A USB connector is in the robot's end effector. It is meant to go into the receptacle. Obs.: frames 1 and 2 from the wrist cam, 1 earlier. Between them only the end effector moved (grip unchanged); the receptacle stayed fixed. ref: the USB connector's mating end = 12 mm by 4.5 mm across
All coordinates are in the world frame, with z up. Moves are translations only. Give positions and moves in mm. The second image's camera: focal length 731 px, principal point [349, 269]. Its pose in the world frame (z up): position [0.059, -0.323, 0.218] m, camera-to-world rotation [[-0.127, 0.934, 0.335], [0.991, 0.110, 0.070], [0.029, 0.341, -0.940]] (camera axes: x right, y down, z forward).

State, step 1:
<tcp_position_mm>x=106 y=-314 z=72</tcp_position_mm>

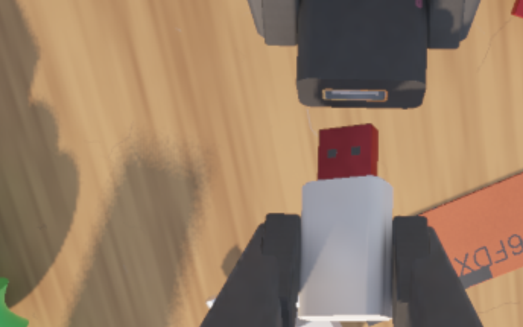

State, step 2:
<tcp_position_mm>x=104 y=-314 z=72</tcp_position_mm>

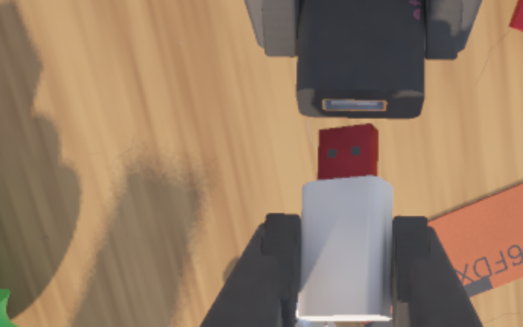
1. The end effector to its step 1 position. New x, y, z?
x=106 y=-314 z=72
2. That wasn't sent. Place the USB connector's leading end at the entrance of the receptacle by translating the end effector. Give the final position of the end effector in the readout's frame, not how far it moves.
x=99 y=-313 z=72
